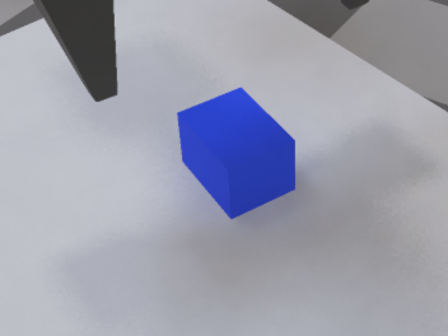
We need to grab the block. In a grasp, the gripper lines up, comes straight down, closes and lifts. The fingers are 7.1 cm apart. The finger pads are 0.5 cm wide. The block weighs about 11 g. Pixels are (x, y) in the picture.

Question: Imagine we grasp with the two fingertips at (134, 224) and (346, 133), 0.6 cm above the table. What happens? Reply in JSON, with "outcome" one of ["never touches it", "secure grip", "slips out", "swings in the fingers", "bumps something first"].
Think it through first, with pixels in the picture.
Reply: Way in: clear.
The fingers overlap it by 1.3 cm from their tips.
Width at the pads: 2.1 cm
Once gripped, the pads press on it head-on.
Weight: about 11 g
Center of mass: (236, 151), 0.8 cm horizontally from the middle of where it's gripped
The pads can hold that.
Answer: {"outcome": "secure grip"}
